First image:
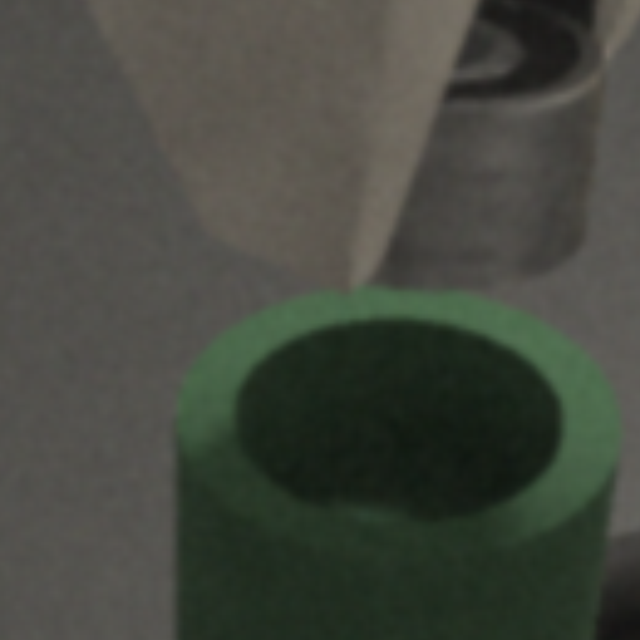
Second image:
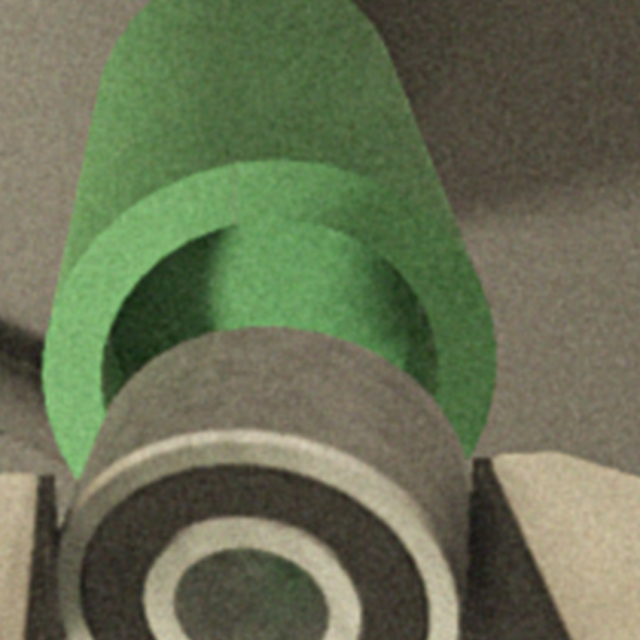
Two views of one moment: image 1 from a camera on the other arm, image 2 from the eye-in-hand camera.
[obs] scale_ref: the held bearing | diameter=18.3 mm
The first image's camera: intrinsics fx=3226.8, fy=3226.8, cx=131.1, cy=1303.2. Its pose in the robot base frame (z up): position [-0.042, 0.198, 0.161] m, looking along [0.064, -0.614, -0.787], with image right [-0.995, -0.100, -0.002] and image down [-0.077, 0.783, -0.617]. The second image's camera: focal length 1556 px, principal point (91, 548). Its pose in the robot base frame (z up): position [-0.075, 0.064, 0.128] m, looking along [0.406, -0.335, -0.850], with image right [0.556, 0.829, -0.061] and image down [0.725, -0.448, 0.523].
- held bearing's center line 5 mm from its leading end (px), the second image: (263, 554)
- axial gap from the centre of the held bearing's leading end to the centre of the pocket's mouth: 12.6 mm
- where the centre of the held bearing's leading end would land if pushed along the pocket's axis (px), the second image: (267, 381)
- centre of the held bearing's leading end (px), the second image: (276, 493)
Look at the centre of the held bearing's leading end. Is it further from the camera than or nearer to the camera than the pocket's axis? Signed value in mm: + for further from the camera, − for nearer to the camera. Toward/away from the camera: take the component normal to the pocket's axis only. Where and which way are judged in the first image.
0.0
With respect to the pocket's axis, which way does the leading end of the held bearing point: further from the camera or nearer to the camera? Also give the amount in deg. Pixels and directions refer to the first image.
10.7 degrees nearer
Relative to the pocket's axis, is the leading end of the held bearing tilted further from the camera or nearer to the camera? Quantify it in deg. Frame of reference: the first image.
10.7 degrees nearer
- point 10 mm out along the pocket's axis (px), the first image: (410, 261)
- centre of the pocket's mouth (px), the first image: (398, 416)
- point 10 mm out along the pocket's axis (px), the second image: (274, 467)
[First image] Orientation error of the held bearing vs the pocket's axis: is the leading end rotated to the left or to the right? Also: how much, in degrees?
0.5 degrees left
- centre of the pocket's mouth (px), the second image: (267, 381)
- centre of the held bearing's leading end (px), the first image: (413, 218)
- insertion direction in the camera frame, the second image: [0.06, -0.52, 0.85]
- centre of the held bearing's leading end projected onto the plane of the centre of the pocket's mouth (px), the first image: (398, 416)
